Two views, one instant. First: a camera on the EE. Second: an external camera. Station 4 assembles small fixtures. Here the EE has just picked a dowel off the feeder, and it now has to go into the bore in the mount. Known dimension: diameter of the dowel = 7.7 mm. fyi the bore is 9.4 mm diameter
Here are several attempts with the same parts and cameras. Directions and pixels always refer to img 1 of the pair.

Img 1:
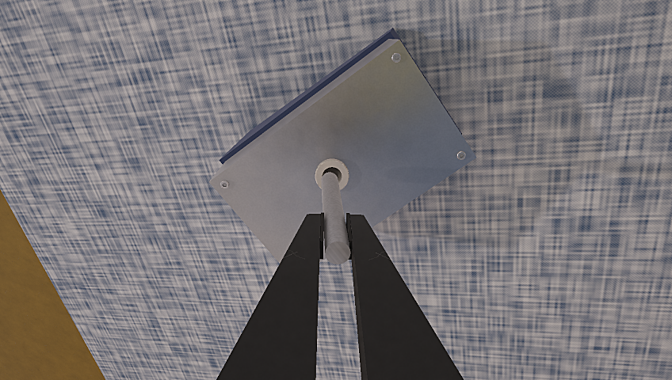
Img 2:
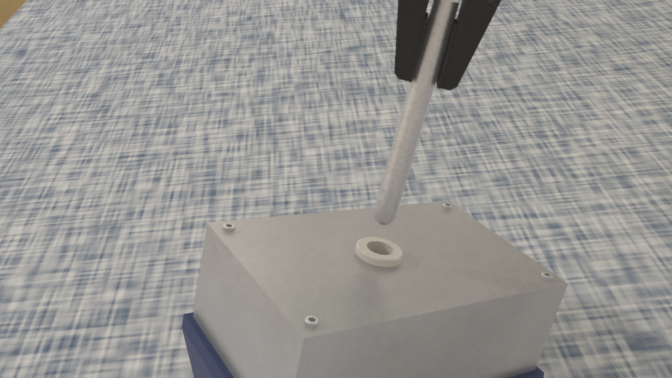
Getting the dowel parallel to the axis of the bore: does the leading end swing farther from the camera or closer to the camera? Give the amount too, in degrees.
0 degrees
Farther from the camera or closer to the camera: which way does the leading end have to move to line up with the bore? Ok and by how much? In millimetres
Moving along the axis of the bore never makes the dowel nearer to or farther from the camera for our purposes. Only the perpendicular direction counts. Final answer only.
1.7 mm farther
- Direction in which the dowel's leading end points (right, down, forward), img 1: [-0.05, -0.32, 0.95]

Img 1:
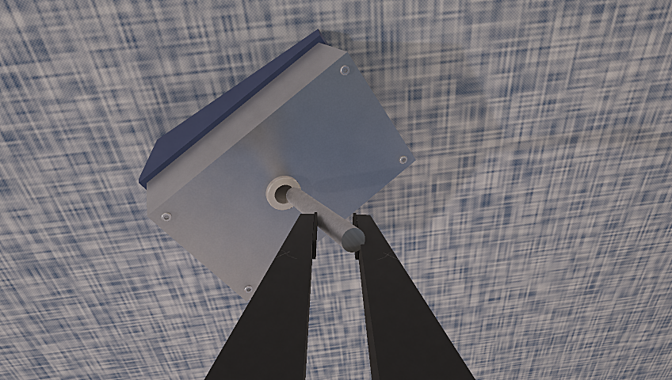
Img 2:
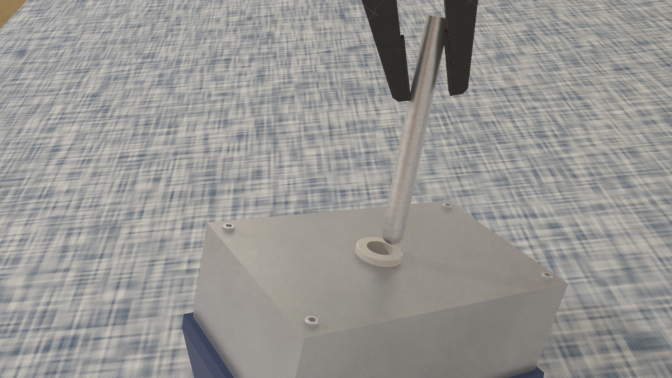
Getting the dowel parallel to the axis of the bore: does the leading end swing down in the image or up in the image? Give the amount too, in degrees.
13 degrees up
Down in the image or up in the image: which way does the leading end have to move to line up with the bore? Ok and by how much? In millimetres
0.4 mm down
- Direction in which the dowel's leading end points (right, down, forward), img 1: [-0.33, -0.17, 0.93]

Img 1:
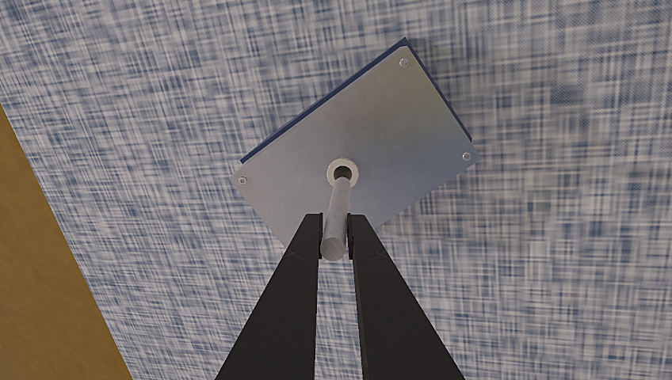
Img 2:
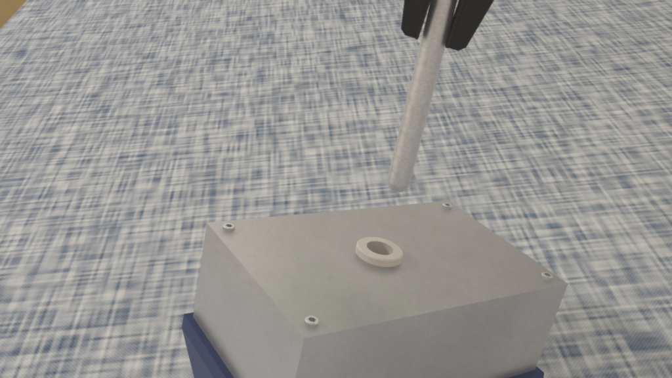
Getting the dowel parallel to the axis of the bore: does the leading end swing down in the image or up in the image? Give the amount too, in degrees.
1 degree up
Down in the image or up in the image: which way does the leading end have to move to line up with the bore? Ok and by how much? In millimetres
1.5 mm down
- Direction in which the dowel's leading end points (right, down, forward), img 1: [0.05, -0.27, 0.96]

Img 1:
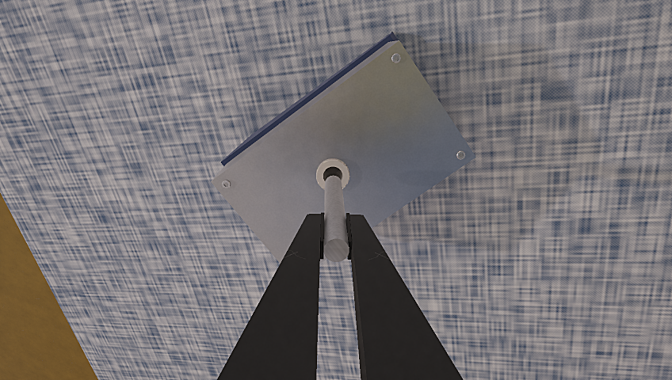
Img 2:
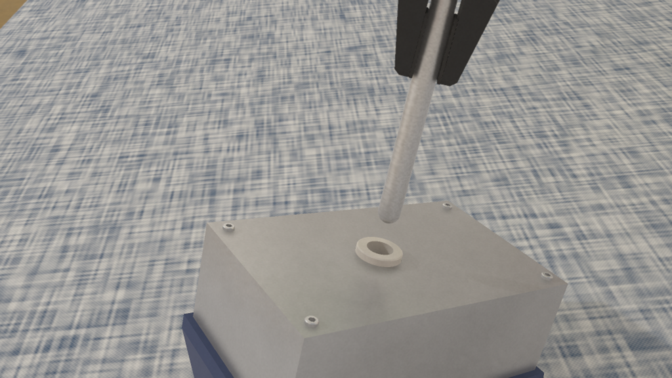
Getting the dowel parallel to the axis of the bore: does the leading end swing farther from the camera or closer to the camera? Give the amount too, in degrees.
0 degrees
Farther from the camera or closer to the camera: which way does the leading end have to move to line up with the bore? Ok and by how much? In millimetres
0.0 mm
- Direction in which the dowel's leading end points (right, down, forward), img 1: [-0.02, -0.29, 0.96]

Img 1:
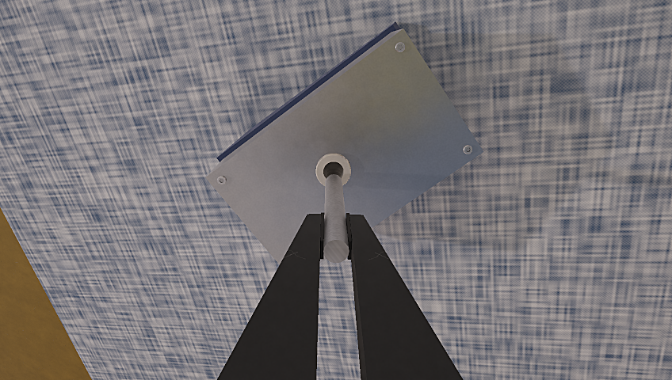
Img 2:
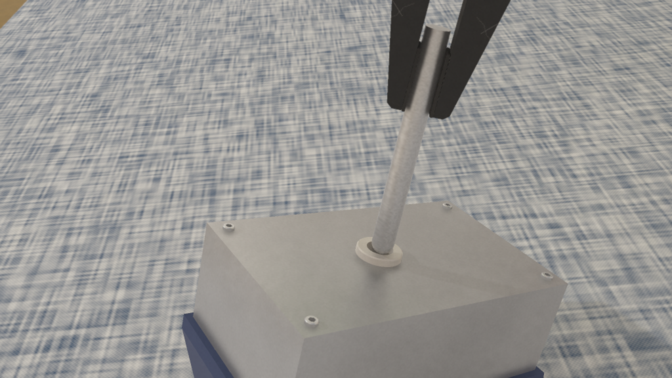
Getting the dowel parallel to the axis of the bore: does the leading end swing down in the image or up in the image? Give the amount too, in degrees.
1 degree down
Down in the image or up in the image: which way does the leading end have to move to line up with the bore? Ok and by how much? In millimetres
4.0 mm up
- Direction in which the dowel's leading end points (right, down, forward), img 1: [-0.01, -0.30, 0.95]
